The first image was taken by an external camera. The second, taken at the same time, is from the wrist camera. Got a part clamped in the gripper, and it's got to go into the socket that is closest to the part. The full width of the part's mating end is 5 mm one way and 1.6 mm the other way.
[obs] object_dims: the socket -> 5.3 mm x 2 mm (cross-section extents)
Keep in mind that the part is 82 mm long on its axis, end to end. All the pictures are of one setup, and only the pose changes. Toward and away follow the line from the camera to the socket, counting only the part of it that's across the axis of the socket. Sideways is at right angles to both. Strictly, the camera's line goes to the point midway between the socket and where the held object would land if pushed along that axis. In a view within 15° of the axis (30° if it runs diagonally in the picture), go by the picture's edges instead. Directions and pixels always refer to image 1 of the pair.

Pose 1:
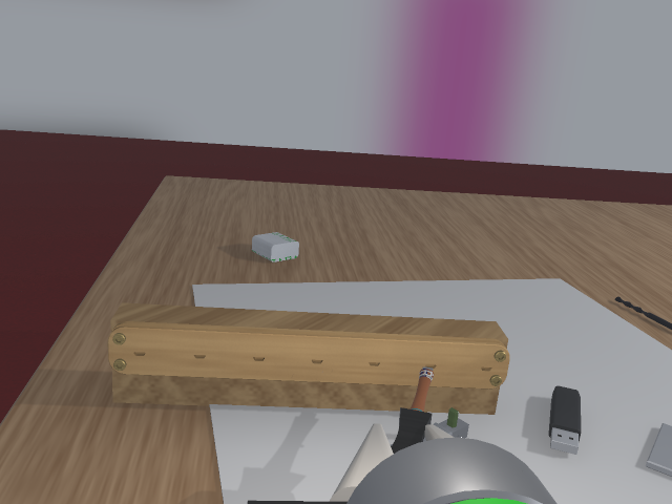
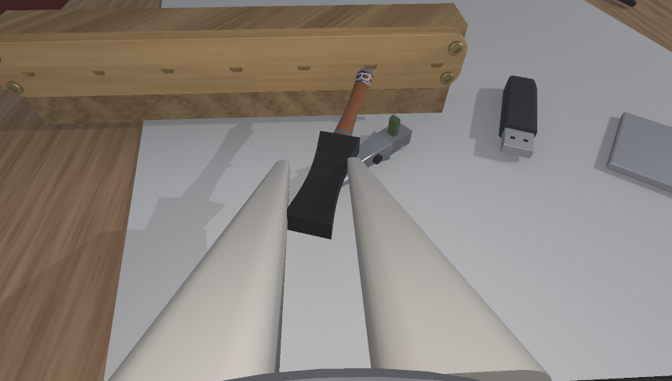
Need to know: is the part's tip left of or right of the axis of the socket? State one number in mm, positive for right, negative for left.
-2

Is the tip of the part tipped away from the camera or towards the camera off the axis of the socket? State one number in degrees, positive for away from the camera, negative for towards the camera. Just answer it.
9

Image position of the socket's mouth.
(430,366)

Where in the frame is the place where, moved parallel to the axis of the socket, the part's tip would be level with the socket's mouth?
(427,367)

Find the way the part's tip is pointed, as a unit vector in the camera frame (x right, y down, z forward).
[0.24, -0.27, 0.93]

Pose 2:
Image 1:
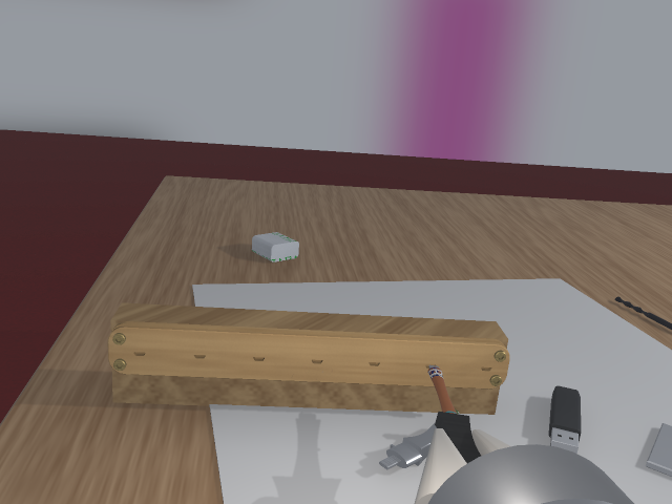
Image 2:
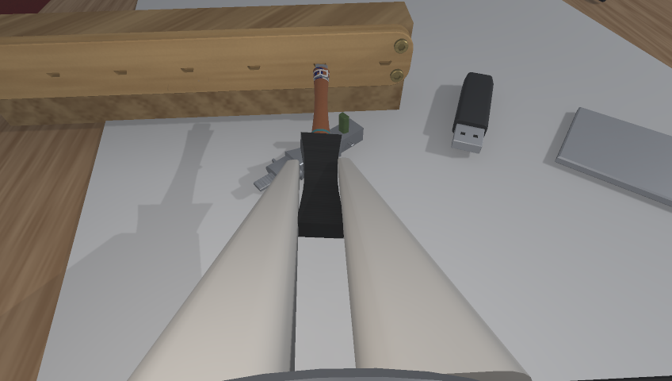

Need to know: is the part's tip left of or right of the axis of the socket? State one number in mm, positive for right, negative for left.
1

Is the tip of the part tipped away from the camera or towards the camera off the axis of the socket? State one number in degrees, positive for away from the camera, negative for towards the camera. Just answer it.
1

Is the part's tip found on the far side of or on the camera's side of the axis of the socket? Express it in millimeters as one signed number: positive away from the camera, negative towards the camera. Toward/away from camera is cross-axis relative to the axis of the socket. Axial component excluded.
-1

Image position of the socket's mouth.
(430,366)

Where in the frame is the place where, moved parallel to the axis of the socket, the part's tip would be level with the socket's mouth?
(432,364)

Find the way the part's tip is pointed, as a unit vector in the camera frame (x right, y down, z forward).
[-0.04, -0.31, 0.95]

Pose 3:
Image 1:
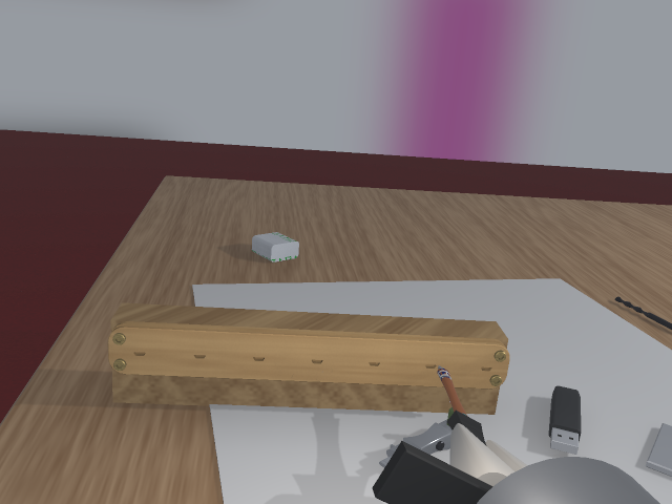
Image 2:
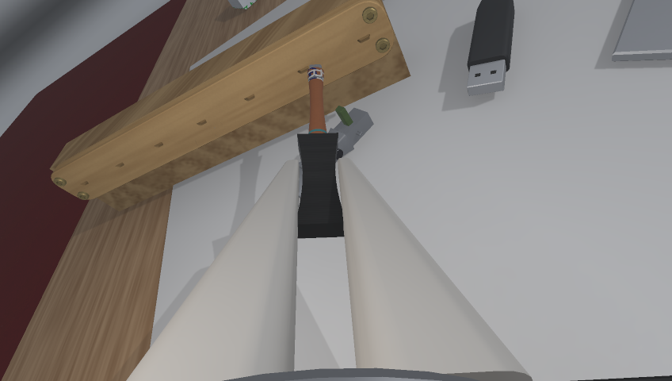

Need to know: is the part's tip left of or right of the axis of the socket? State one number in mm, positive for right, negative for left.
4

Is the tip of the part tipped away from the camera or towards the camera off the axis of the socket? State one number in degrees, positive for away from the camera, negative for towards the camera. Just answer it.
0

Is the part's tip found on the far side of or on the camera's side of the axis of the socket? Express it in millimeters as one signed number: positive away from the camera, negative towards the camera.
3

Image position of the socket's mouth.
(430,366)

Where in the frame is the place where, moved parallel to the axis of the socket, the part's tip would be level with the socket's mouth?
(441,368)

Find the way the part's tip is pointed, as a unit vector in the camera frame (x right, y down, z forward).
[-0.06, -0.32, 0.94]

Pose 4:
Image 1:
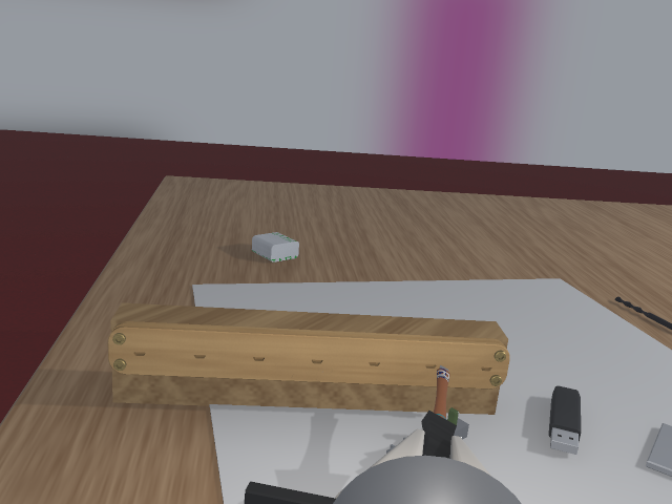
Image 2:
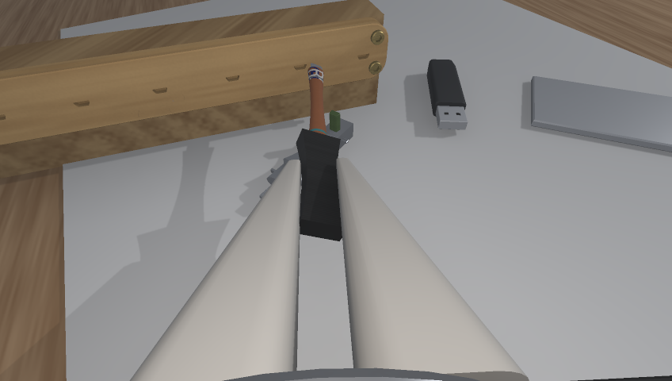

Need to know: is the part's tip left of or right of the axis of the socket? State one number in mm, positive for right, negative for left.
5

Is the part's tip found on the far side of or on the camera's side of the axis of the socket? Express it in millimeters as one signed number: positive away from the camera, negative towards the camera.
3

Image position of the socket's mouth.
(430,366)

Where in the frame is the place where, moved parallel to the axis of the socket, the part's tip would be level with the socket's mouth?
(443,367)

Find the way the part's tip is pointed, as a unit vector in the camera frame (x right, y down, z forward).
[0.19, -0.34, 0.92]
